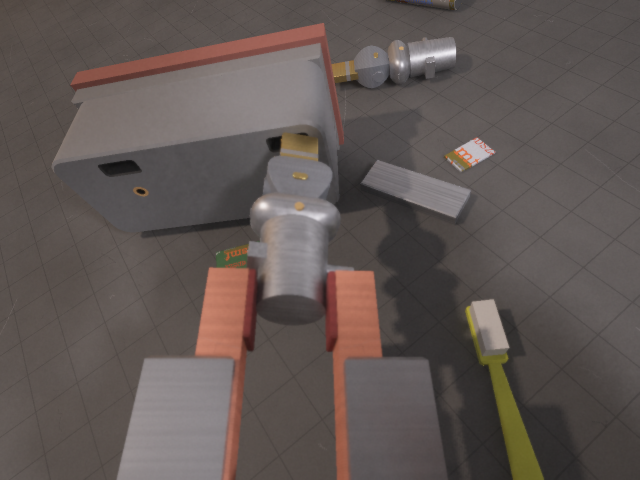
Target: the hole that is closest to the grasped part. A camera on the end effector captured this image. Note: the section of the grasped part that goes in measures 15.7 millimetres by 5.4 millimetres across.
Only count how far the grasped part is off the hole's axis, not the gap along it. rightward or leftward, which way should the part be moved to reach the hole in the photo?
leftward

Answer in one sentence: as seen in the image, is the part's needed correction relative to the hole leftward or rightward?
Its needed correction is leftward.

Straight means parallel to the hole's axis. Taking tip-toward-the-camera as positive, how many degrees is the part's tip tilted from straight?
-7 degrees

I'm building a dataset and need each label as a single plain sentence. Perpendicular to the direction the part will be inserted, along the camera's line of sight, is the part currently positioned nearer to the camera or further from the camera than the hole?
It is positioned nearer to the camera.

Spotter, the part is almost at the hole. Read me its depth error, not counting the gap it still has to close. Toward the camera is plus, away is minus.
+3.6 mm

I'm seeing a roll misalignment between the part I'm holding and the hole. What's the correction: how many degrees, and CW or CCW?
22° CCW

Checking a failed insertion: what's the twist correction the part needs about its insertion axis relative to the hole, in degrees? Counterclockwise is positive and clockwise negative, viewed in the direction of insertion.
22°

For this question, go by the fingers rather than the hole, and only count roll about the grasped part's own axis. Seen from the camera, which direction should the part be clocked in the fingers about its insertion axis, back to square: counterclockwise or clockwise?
counterclockwise

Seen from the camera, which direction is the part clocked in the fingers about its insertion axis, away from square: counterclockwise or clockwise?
clockwise

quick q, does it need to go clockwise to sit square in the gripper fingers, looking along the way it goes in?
no
